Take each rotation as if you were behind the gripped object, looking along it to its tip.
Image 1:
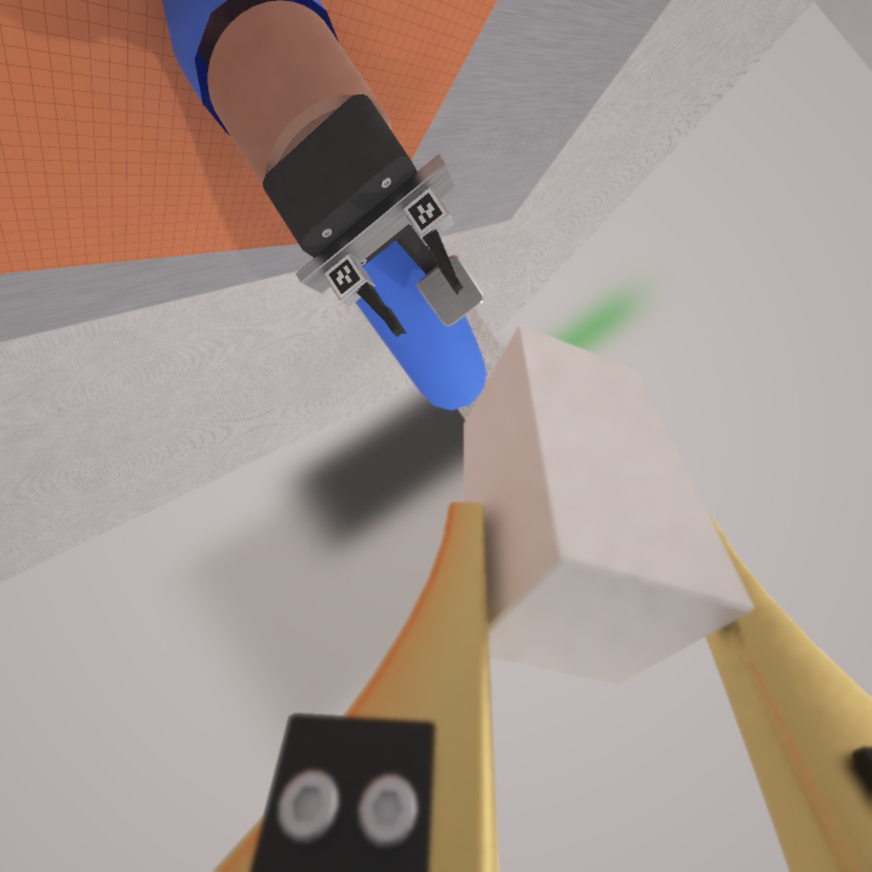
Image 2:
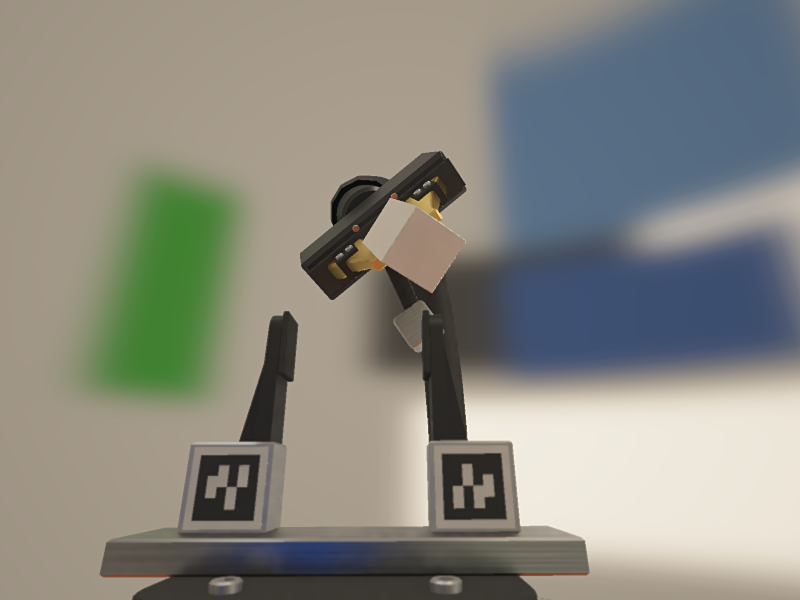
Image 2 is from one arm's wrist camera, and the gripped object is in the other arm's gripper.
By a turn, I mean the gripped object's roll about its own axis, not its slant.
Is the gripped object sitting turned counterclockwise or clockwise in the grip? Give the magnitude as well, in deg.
19 degrees clockwise
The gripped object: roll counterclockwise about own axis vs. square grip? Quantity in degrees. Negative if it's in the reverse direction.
-19
